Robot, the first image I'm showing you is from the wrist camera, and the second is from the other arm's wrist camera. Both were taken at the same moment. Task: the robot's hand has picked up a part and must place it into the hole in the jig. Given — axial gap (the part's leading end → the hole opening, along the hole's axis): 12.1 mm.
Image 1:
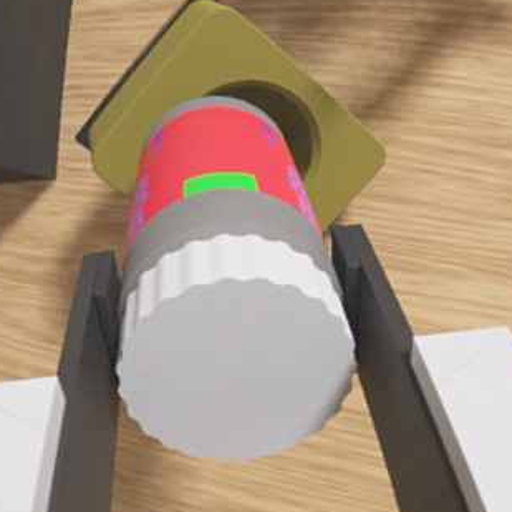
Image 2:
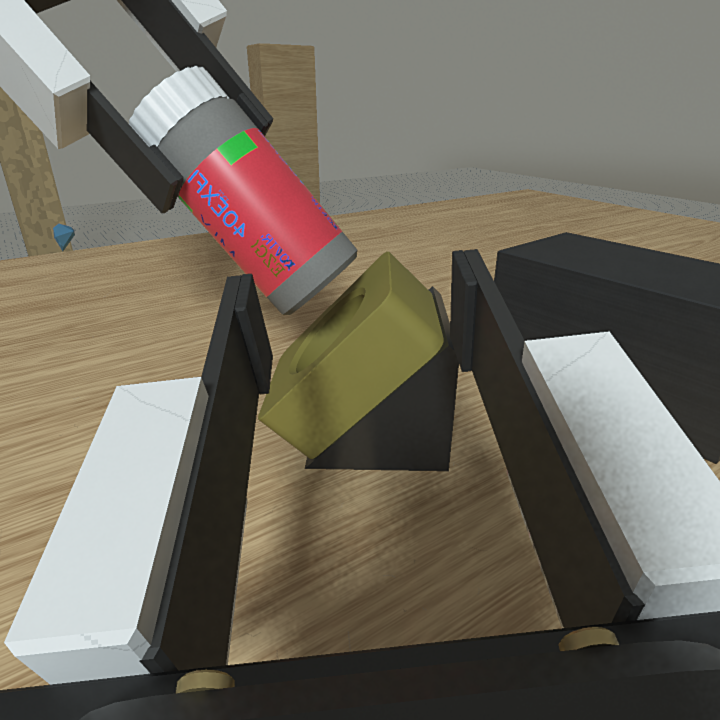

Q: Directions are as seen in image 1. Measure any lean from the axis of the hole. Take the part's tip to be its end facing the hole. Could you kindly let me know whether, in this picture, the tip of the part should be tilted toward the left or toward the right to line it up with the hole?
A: The tip should be tilted toward the left.

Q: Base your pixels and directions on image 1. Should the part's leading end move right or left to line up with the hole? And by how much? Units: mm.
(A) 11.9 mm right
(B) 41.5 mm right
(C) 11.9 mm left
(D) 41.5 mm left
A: A

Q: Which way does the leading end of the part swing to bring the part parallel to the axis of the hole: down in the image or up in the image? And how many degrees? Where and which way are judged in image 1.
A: Down, 3 degrees

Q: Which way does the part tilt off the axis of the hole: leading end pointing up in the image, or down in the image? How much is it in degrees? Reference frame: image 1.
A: Up, 3 degrees

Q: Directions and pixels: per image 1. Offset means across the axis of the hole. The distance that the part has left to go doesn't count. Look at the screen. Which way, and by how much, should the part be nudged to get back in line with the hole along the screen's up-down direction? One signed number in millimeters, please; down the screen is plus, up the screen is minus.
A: +2.6 mm

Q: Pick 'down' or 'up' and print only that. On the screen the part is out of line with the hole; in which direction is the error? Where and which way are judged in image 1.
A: up

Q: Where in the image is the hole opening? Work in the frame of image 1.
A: [247, 156]

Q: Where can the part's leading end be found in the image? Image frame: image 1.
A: [214, 165]

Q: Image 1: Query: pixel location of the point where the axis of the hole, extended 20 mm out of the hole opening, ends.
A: [266, 181]

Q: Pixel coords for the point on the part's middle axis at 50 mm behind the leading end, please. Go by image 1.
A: [225, 263]

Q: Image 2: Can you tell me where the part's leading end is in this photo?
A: [322, 286]

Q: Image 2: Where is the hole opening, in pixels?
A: [326, 330]

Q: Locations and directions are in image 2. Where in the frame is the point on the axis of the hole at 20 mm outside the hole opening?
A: [287, 296]

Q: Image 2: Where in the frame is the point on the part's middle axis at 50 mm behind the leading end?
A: [234, 182]

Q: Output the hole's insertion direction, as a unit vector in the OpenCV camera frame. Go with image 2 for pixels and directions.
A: [0.72, 0.63, 0.30]

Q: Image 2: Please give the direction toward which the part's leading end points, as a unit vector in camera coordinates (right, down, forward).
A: [0.64, 0.74, 0.20]

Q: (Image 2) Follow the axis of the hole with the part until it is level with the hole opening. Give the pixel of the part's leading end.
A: [345, 306]

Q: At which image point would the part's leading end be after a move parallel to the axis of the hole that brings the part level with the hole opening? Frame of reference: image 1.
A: [205, 151]
